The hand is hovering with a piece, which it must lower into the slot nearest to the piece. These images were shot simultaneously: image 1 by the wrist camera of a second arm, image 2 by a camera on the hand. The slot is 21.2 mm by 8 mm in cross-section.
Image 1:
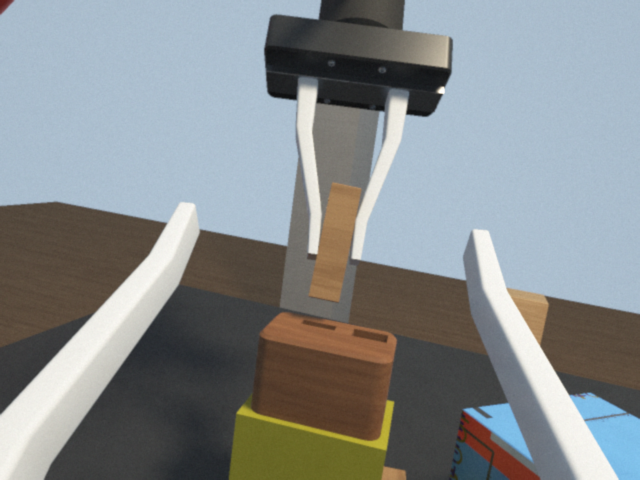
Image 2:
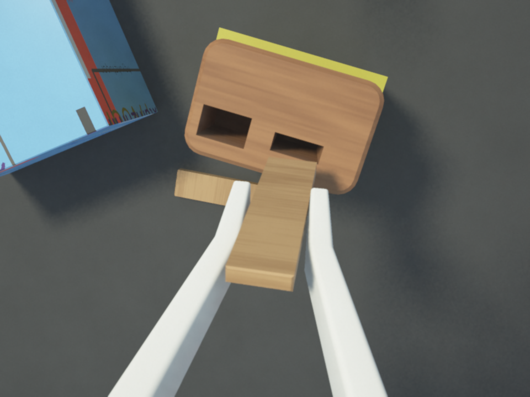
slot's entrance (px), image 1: (318, 325)
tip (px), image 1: (323, 299)
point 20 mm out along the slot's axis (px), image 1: (323, 293)
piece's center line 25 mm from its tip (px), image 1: (331, 260)
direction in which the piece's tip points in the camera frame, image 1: [-0.20, 0.97, -0.10]
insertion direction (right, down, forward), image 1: [-0.13, 0.98, 0.17]
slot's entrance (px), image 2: (296, 148)
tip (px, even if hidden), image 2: (292, 165)
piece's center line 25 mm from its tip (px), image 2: (283, 195)
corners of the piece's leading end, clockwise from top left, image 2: (270, 157), (315, 162), (314, 173), (269, 167)
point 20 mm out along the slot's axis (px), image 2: (295, 156)
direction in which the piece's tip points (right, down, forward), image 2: [0.18, -0.49, 0.85]
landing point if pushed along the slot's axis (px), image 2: (293, 158)
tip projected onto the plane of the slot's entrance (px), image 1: (320, 322)
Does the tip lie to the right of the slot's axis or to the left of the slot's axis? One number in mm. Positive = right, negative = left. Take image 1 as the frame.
+1
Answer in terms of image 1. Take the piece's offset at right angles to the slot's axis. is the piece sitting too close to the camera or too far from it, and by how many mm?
too far from the camera, 5 mm
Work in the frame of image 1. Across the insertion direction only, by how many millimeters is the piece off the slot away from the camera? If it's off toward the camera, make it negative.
+5 mm
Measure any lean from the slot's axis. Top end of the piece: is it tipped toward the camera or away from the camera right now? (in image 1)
away
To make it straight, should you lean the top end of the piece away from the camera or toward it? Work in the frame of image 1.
toward
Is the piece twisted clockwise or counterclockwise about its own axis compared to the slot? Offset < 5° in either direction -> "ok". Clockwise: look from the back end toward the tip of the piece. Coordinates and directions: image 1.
counterclockwise
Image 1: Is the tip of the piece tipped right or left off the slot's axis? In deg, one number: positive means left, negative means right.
+4
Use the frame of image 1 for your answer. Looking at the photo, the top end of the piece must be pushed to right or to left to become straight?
left
